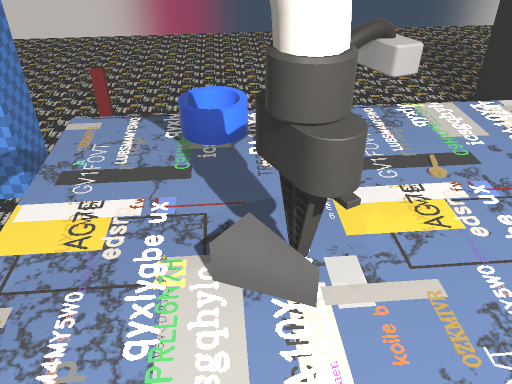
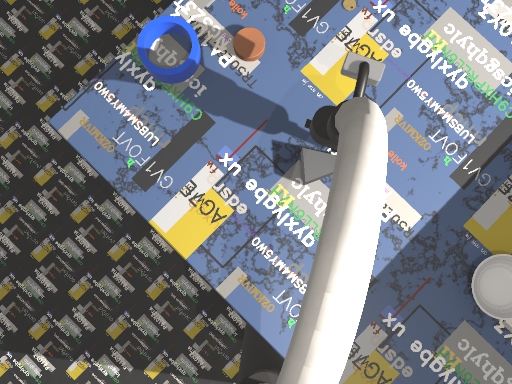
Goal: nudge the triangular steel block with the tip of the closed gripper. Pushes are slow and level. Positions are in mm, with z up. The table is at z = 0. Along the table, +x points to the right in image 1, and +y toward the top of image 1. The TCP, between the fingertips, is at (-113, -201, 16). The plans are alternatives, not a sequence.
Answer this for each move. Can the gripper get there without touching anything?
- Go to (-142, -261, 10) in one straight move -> No
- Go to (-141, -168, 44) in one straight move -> Yes
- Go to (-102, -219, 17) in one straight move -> Yes
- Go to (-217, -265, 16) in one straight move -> No
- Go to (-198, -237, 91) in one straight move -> No
